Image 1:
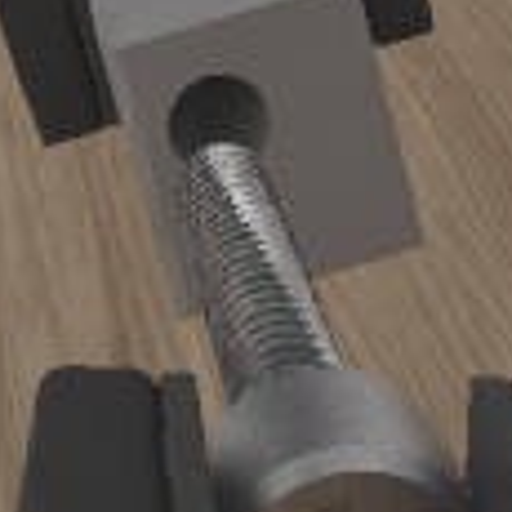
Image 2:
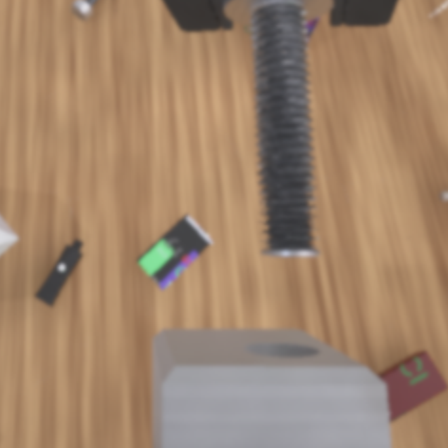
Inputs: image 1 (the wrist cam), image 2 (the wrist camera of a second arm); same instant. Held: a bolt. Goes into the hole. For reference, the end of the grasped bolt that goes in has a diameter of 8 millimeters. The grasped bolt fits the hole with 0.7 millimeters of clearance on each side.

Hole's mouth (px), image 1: (219, 125)
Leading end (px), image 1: (222, 187)
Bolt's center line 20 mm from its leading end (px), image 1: (272, 342)
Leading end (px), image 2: (290, 255)
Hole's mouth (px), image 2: (281, 349)
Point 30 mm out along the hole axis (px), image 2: (270, 114)
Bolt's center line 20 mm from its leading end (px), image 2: (282, 103)
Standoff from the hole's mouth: 11.4 mm
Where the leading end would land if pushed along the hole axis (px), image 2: (294, 350)
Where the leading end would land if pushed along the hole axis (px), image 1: (201, 122)

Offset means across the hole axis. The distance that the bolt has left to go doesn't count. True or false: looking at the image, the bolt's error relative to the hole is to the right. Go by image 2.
True
